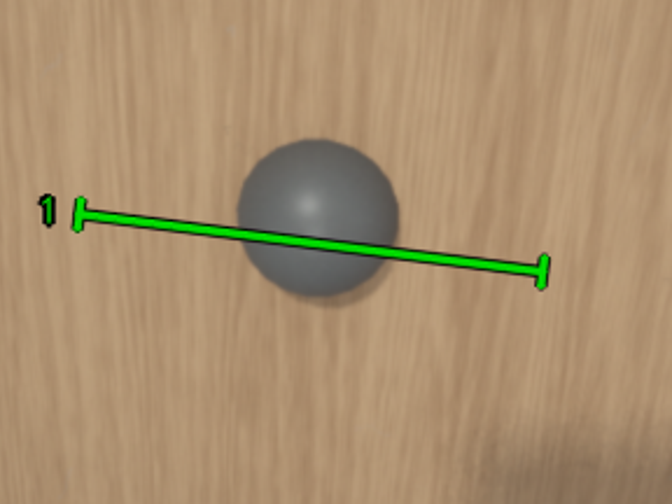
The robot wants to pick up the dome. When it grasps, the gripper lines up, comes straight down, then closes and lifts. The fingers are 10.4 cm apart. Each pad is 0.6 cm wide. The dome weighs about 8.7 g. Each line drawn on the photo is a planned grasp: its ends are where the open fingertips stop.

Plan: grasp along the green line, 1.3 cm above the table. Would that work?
No
